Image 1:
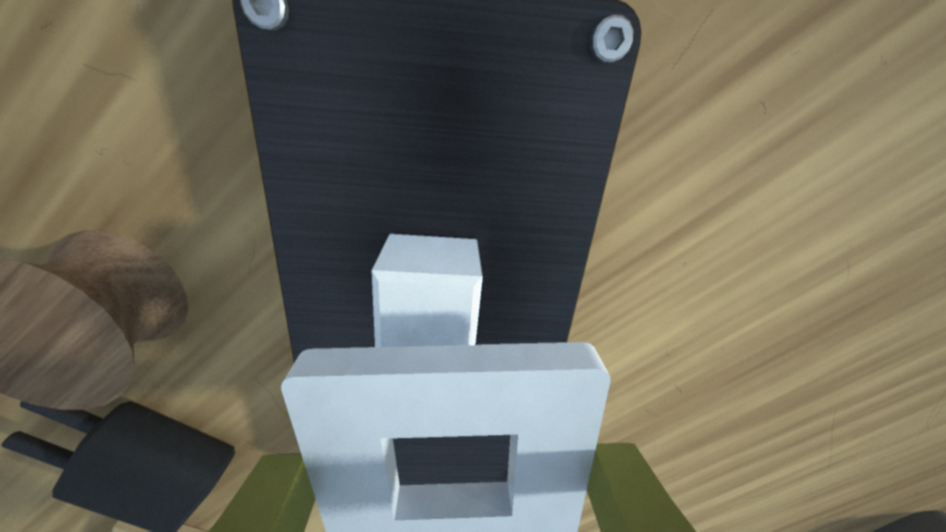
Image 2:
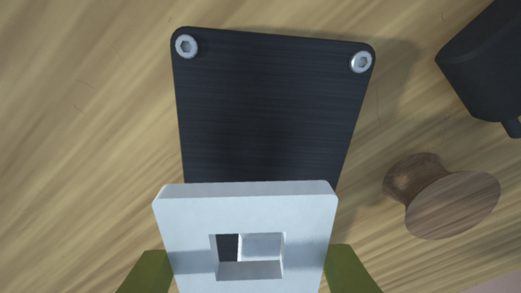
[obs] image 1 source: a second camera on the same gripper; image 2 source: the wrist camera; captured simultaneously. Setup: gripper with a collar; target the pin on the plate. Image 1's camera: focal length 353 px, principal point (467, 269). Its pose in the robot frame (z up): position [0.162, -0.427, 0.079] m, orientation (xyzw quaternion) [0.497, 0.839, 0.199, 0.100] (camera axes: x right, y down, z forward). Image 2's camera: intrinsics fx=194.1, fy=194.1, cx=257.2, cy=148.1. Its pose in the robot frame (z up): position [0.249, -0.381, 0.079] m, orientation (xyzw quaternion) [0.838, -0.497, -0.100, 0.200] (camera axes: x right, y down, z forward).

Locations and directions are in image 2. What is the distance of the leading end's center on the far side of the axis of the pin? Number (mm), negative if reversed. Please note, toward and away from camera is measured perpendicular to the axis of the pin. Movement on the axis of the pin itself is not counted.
-18.0
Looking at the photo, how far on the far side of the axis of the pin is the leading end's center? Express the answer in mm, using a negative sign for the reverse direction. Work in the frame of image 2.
-18.0
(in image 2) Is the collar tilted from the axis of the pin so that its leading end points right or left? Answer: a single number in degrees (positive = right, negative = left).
0
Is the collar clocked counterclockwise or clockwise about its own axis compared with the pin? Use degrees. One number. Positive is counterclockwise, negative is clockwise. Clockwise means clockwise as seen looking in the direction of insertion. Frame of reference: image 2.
5
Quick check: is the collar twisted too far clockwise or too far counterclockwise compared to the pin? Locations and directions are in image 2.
counterclockwise
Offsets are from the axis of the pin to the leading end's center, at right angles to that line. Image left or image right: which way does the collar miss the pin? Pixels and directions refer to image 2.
Image left
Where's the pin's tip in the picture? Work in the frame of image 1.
(425, 323)
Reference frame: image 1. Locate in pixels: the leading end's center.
(452, 446)
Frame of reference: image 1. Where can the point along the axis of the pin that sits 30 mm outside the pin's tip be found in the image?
(397, 525)
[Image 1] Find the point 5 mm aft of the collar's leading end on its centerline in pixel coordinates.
(451, 476)
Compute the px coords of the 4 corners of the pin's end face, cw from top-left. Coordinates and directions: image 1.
(378, 281), (474, 286), (466, 361), (381, 357)
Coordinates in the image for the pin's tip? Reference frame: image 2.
(260, 253)
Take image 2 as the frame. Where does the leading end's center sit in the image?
(248, 239)
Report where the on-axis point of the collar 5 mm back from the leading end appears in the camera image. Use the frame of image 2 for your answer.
(248, 256)
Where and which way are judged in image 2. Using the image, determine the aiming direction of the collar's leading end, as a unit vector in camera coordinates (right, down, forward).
[-0.03, -0.44, 0.90]
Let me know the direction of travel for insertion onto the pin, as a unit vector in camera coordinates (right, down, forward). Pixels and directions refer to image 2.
[-0.03, -0.44, 0.90]
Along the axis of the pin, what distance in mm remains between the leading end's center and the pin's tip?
8.7 mm
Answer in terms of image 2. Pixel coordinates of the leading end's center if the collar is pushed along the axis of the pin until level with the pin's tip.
(249, 217)
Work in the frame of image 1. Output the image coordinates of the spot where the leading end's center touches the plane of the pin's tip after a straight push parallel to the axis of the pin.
(452, 404)
